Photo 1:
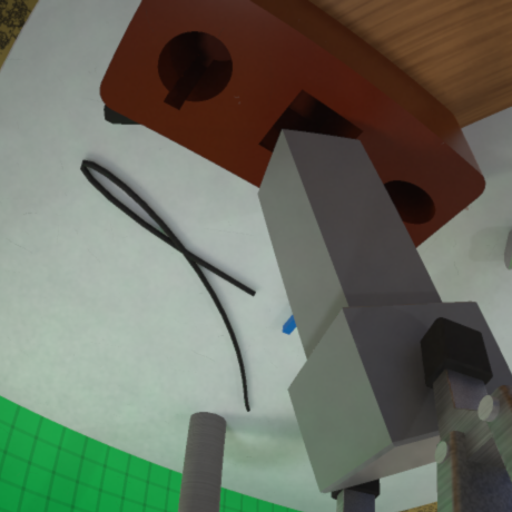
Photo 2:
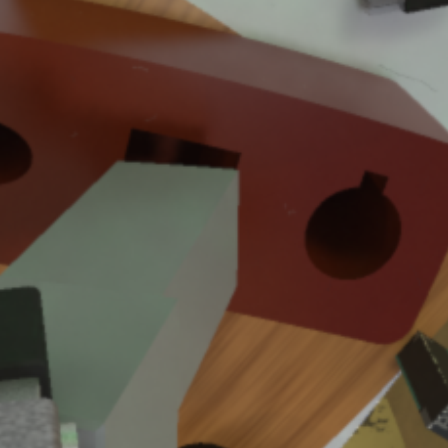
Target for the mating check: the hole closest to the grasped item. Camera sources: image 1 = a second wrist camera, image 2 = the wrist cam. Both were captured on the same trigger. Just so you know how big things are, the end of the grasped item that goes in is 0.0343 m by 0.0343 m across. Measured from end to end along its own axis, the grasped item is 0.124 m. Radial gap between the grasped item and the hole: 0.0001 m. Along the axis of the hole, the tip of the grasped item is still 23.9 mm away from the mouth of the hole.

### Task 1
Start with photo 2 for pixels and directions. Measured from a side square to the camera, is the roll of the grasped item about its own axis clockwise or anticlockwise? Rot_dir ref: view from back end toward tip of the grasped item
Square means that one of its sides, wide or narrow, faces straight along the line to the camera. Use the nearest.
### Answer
anticlockwise
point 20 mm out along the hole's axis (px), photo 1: (308, 158)
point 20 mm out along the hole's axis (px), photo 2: (178, 220)
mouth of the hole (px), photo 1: (310, 137)
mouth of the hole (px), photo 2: (173, 191)
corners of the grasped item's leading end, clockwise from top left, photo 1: (283, 129), (356, 140), (327, 195), (259, 191)

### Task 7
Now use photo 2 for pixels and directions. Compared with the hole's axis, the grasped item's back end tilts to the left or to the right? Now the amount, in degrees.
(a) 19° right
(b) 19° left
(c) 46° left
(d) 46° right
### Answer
b

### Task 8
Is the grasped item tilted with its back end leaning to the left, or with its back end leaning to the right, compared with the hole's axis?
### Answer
left
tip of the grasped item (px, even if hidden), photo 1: (307, 165)

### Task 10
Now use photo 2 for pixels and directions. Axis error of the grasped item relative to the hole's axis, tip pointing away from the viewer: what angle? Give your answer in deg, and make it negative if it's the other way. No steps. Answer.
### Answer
+7

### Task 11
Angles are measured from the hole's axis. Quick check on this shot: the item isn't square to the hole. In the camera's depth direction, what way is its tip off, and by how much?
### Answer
Away from the camera, 7°
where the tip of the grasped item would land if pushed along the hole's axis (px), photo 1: (309, 139)
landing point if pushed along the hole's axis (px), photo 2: (172, 188)
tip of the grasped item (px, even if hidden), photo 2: (179, 222)
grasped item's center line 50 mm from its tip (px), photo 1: (343, 256)

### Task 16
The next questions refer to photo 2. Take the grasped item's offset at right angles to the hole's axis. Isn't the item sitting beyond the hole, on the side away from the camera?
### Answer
No

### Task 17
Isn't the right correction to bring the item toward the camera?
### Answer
No
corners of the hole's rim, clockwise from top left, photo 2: (131, 127), (241, 153), (210, 251), (106, 228)

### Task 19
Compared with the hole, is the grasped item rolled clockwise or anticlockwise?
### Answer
anticlockwise

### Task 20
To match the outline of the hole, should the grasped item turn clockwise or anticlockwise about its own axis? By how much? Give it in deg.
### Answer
clockwise, 17°
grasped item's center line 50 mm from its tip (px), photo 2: (122, 304)

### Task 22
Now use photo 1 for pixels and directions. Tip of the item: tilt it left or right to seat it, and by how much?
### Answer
Right by 18°

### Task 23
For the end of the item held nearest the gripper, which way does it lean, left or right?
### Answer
right
